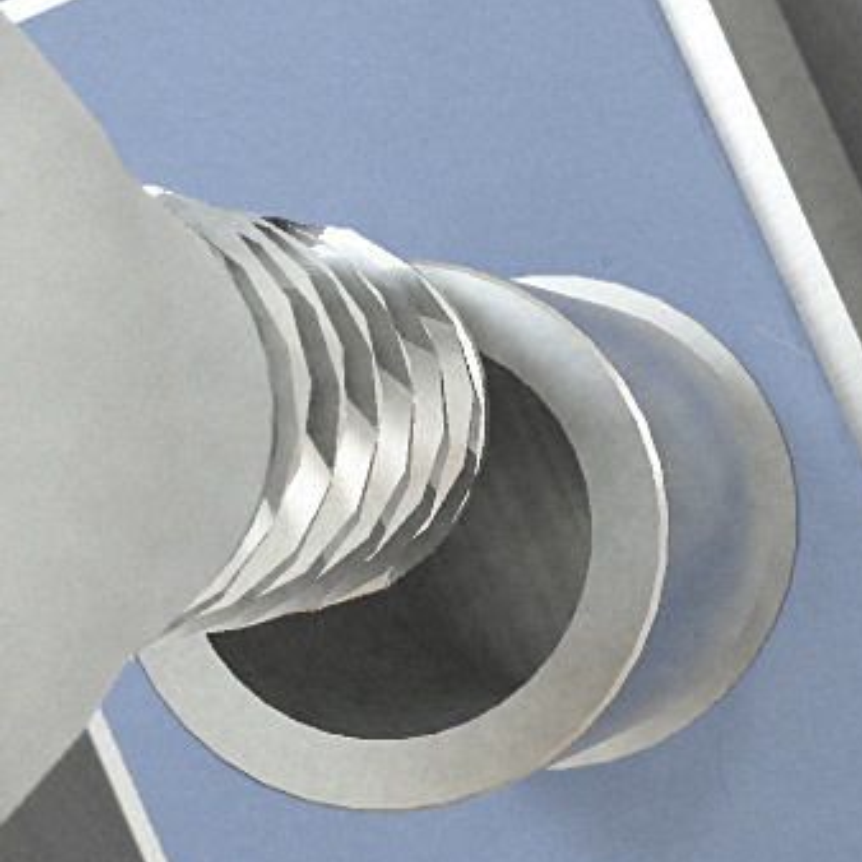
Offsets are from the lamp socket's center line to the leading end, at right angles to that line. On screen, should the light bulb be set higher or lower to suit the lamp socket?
lower
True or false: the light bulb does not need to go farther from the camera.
True
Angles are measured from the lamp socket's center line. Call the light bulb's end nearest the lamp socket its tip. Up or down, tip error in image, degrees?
Up 1.8°
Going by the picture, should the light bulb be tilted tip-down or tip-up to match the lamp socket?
tip-down
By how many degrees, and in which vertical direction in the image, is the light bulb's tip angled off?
1.8° up
